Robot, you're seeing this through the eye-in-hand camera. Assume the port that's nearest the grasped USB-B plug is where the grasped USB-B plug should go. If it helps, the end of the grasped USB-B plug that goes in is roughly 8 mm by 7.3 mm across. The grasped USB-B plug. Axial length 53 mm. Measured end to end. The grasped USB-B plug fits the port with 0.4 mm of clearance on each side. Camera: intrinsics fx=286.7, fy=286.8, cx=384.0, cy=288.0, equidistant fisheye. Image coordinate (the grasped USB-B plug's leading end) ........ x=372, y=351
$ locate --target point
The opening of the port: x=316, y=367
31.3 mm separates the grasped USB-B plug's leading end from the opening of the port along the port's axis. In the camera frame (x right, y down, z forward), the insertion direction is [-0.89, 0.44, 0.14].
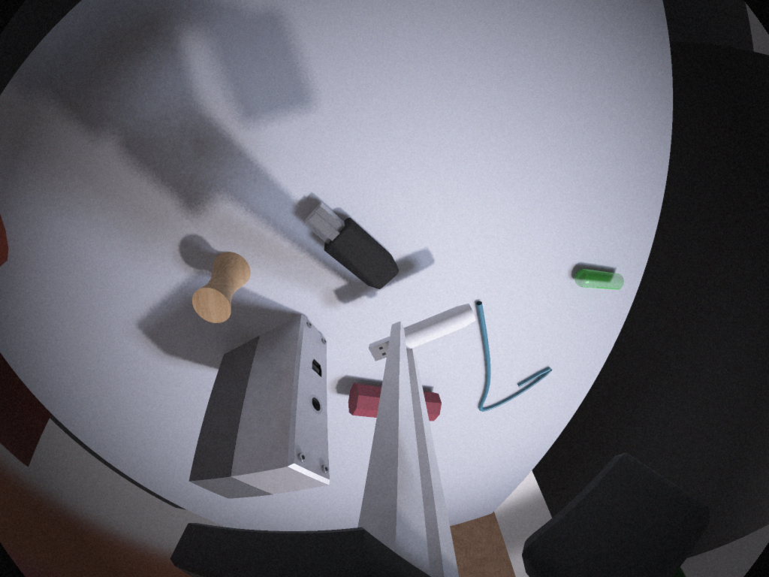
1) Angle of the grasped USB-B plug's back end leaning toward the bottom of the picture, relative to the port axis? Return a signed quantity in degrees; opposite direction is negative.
4

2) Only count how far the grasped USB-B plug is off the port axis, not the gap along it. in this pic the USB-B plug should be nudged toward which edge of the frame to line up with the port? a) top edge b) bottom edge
a

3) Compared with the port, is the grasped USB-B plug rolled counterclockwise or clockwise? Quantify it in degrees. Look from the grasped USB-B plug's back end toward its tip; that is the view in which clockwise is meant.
Can't tell exactly from this view: somewhere between 30 degrees clockwise and 0 degrees. I'd look again from closer, or from another side.

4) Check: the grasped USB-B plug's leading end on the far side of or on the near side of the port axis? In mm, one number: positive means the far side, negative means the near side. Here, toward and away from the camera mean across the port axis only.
0.8
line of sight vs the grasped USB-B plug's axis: 75 degrees
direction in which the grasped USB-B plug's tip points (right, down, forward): [-0.91, 0.38, 0.14]
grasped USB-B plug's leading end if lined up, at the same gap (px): x=368, y=344
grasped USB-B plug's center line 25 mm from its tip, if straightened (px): x=417, y=330
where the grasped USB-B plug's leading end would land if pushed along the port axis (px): x=320, y=373
